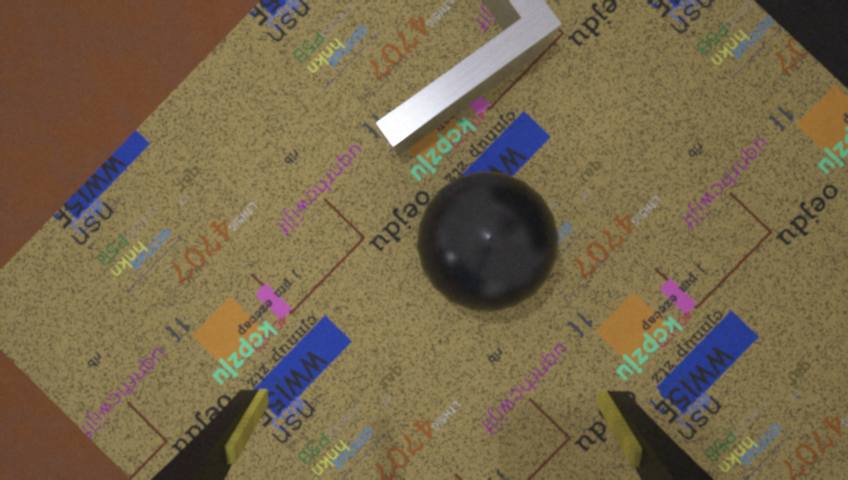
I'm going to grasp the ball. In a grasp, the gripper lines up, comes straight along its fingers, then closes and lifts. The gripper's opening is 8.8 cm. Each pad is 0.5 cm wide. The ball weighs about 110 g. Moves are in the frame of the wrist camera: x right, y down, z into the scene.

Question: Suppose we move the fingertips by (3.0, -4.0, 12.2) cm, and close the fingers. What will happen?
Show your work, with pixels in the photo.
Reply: Open fingertips: (400, 244) and (576, 244)
Their height above the table: 4.1 cm
Way in: clear.
The fingers overlap it by 3.0 cm from their tips.
Width at the pads: 6.9 cm
Once gripped, the pads press on it about 10° from head-on.
Weight: about 110 g
Center of mass: (486, 241)
The pads can hold that.
Answer: It's held firmly, and lifts cleanly.

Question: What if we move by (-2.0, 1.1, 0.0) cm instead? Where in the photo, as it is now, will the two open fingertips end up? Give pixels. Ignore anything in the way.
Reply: (192, 436) and (521, 438)

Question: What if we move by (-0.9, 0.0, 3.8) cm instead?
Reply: (274, 362) and (533, 363)
